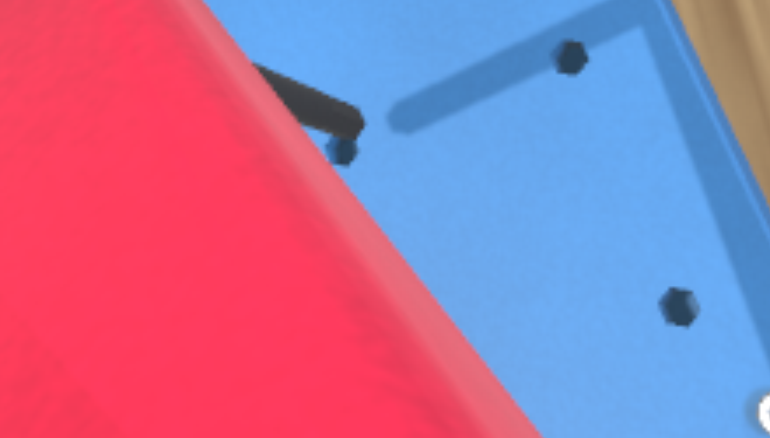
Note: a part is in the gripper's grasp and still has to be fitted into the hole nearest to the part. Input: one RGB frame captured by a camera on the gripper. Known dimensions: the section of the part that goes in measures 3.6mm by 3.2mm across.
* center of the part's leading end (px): (349, 123)
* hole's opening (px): (341, 149)
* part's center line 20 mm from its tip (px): (276, 94)
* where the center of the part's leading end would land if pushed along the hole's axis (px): (372, 132)

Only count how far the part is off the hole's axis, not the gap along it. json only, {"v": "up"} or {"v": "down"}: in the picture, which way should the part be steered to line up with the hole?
{"v": "down"}

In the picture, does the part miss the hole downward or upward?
It misses upward in the picture.

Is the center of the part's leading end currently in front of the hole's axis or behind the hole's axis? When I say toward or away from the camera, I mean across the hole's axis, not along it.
in front

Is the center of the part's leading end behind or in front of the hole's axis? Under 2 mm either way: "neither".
in front

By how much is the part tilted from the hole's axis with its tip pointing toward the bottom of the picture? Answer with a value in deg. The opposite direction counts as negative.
0
